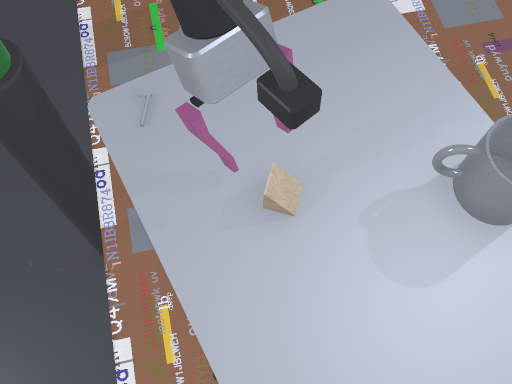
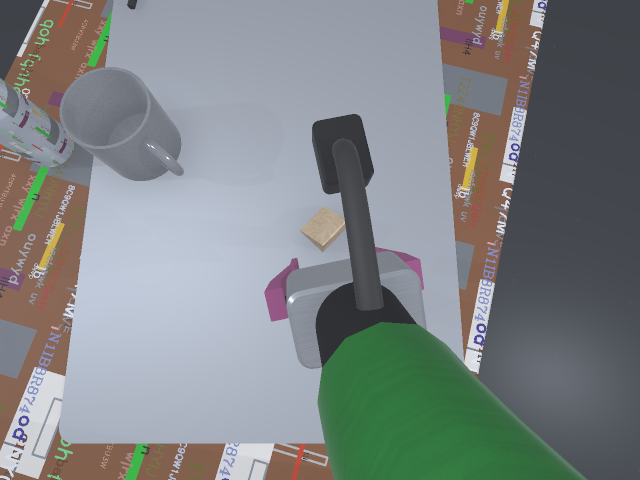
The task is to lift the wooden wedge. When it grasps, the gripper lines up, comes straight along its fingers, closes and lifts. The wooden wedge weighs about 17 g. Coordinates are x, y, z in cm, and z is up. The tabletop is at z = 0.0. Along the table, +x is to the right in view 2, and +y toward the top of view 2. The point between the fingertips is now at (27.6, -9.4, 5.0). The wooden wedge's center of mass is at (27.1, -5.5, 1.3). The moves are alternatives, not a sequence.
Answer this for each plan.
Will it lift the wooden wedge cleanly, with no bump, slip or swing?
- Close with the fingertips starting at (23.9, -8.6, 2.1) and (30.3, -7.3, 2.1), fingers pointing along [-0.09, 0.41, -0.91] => No
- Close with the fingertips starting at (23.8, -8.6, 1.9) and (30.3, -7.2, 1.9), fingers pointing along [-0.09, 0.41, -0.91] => No
